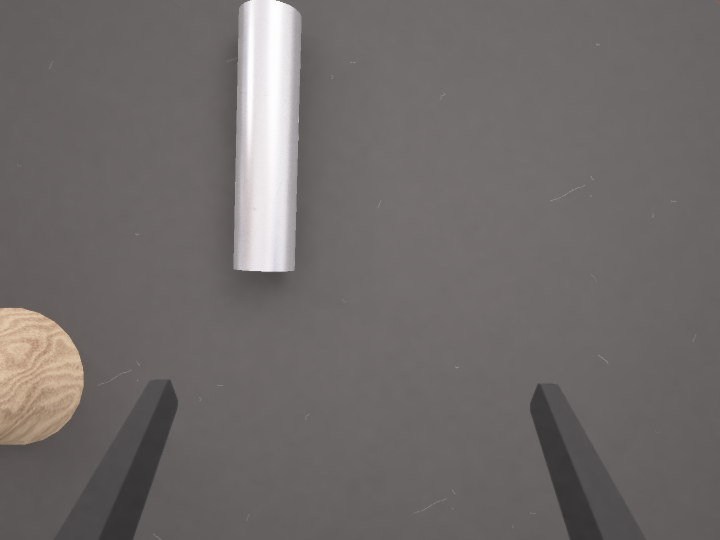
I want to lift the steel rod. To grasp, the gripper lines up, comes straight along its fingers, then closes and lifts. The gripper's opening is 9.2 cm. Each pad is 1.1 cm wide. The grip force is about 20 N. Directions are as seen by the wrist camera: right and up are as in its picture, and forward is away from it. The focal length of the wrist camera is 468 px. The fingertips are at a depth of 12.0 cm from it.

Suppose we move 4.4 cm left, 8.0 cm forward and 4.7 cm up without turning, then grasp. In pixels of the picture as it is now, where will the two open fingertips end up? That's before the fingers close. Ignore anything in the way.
(145, 231) and (362, 234)

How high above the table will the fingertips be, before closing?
3.6 cm

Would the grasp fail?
Yes

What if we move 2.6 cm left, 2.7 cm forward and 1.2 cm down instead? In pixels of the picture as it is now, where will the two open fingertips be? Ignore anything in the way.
(125, 407) and (418, 410)

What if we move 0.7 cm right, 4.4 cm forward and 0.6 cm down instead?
(245, 375) and (507, 378)

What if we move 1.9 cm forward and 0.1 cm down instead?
(199, 375) and (510, 379)

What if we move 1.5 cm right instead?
(234, 390) and (593, 393)

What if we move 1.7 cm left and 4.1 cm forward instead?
(173, 359) and (441, 362)

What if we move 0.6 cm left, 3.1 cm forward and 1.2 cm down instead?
(193, 402) and (480, 405)
